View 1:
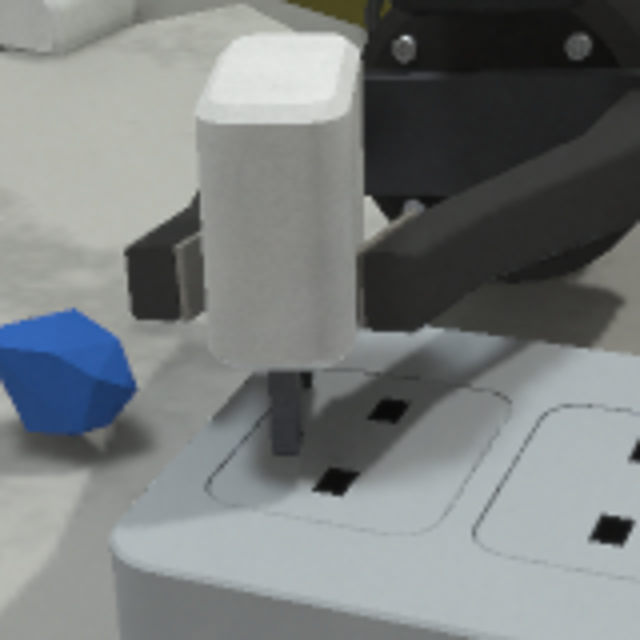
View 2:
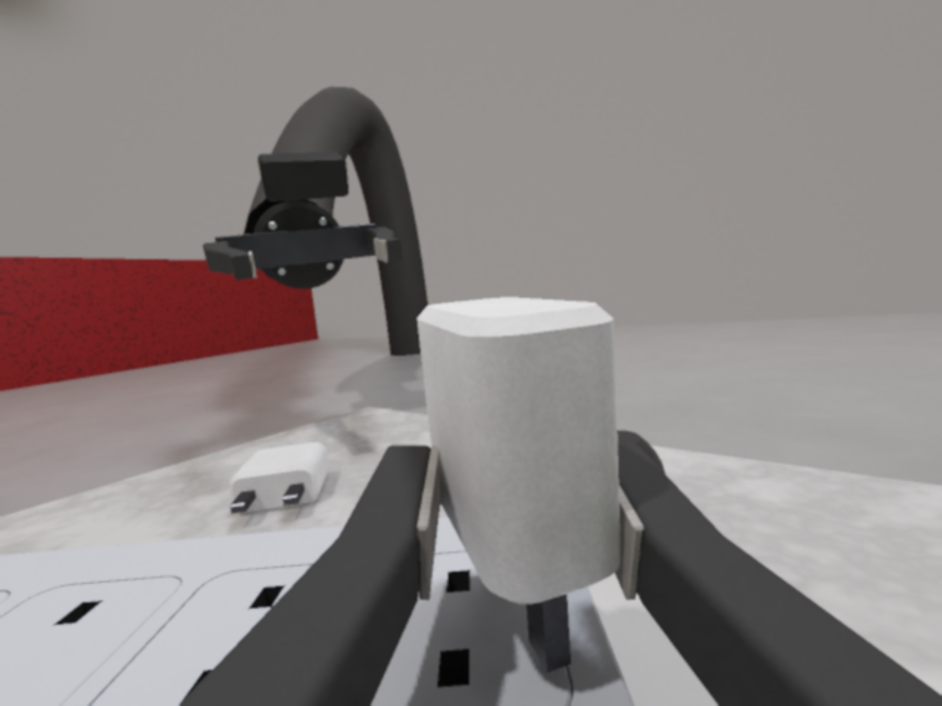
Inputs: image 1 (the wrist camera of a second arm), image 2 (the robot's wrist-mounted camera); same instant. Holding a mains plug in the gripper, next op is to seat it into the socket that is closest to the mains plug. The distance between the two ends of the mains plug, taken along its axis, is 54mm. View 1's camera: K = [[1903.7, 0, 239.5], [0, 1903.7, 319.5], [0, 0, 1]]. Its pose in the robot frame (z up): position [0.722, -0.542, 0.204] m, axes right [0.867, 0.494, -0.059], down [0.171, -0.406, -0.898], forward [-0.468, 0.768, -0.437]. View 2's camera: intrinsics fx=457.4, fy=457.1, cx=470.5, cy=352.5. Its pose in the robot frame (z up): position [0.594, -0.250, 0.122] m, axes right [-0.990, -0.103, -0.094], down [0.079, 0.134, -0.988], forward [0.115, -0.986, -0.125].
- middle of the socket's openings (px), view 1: (363, 445)
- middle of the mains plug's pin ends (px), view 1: (294, 413)
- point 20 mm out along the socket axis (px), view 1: (359, 323)
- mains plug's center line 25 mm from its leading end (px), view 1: (288, 258)
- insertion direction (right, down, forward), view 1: [0.06, 0.90, 0.44]
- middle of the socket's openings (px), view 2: (456, 618)
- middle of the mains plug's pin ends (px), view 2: (520, 607)
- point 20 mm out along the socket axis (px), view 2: (445, 514)
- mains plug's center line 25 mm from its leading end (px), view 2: (510, 475)
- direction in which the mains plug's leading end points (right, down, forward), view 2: [0.09, 0.98, 0.17]
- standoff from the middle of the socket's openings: 2.3 mm
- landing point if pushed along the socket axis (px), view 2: (521, 619)
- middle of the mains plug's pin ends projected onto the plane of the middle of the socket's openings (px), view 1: (294, 427)
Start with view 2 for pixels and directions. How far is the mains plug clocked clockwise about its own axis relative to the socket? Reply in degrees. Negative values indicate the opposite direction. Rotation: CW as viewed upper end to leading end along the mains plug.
-18
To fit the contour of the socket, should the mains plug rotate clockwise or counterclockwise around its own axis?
clockwise
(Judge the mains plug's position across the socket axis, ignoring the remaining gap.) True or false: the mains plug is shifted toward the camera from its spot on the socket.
True
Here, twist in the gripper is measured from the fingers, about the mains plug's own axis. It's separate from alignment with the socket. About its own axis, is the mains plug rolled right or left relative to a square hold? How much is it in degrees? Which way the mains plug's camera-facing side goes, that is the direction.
18 degrees right
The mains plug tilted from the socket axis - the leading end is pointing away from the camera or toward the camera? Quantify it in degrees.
3 degrees away
